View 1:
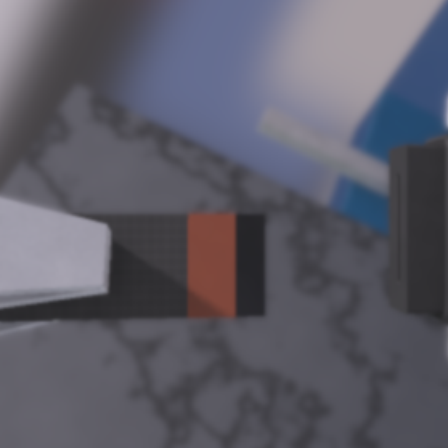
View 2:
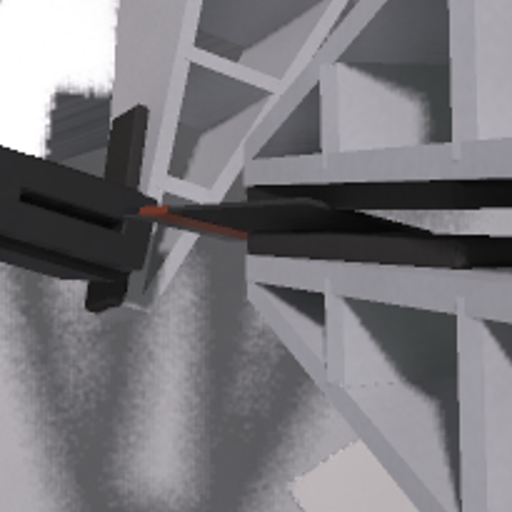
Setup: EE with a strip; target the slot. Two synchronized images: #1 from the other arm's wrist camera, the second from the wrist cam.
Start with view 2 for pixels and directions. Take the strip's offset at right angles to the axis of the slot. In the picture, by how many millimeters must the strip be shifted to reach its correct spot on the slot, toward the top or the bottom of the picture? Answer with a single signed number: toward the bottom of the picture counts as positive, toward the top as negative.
-2 mm

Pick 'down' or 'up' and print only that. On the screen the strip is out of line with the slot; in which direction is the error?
down

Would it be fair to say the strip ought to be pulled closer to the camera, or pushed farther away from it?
pulled

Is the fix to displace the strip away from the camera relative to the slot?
No

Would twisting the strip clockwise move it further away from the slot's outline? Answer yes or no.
No

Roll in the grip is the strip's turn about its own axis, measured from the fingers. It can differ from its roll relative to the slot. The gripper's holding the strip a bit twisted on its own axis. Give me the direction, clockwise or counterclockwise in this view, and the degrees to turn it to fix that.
Counterclockwise, 14°
